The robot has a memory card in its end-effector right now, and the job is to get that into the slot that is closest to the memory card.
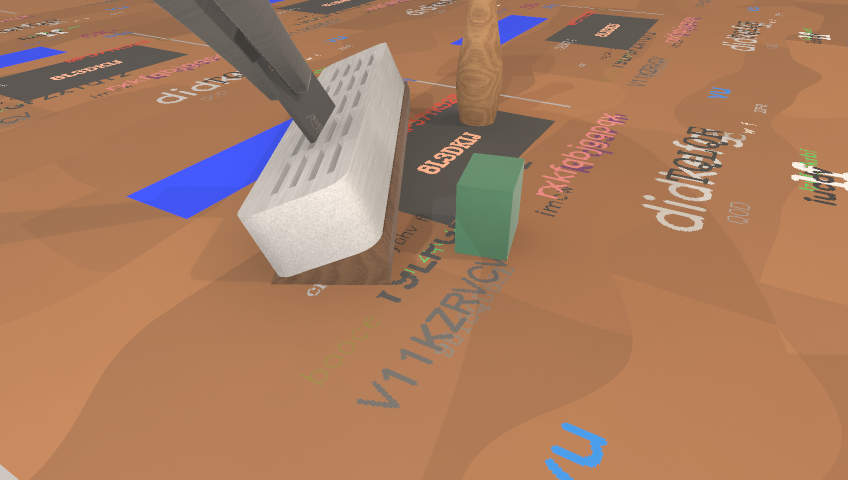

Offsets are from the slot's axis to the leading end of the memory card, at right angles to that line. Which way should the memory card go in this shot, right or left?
It should go right.
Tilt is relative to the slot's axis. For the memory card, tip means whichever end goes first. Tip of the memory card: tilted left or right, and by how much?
Right by 7°
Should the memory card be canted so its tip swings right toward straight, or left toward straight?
Left
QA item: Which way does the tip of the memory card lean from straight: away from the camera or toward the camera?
The tip leans 3° away from the camera.
